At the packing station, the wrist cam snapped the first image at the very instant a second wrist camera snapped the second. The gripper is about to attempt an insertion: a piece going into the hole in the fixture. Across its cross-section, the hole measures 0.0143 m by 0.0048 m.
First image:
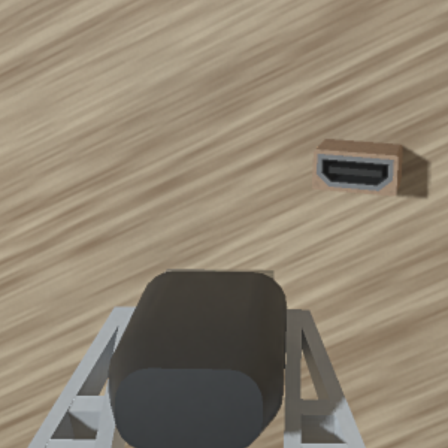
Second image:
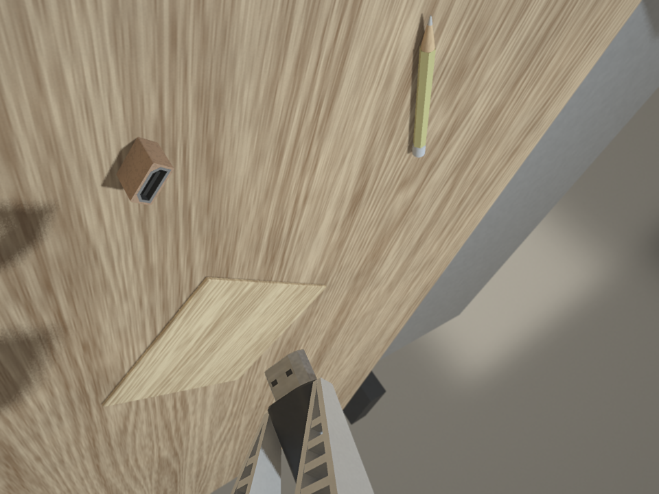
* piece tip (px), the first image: [220, 285]
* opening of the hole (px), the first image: [354, 172]
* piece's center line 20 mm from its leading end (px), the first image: [204, 347]
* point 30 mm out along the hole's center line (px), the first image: [335, 203]
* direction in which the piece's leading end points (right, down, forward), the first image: [0.02, -0.02, 1.00]
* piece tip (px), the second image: [281, 361]
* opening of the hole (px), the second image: [152, 185]
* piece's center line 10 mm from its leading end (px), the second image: [296, 397]
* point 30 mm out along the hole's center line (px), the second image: [186, 244]
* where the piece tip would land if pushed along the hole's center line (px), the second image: [163, 167]
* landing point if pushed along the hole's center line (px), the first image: [317, 168]
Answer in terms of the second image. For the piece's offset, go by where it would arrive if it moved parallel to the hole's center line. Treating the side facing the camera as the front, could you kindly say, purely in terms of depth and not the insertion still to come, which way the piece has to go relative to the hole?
Toward the back
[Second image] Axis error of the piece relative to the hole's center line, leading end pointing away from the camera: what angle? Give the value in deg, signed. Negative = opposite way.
-5
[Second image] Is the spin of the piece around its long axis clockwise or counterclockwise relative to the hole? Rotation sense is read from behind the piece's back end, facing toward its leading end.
counterclockwise
